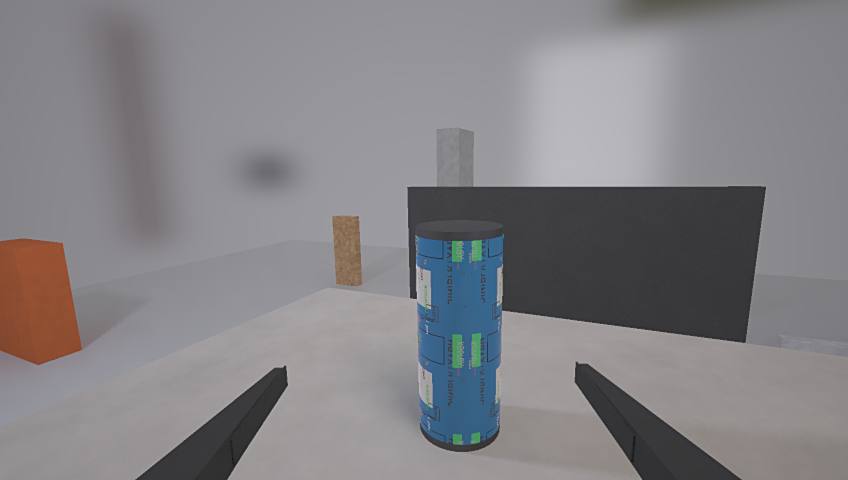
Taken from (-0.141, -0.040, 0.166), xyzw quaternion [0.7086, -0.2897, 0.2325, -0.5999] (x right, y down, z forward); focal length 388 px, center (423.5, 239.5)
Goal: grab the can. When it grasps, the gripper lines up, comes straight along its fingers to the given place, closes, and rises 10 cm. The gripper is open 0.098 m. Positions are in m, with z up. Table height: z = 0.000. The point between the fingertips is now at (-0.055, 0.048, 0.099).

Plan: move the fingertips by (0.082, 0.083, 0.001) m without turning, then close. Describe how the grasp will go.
It's held firmly, and lifts cleanly.

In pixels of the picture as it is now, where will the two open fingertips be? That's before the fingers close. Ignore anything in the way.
(353, 279) and (507, 276)

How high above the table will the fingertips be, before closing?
0.100 m

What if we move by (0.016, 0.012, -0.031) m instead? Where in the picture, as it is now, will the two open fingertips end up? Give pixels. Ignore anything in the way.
(318, 420) and (561, 417)

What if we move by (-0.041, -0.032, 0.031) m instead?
(146, 363) and (645, 357)

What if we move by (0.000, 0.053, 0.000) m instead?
(234, 331) and (457, 328)

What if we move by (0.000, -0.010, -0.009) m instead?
(302, 410) and (603, 407)

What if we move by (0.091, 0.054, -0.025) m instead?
(395, 326) and (556, 324)

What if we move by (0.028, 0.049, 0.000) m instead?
(297, 316) and (501, 314)

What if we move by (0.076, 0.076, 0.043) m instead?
(349, 215) and (514, 212)
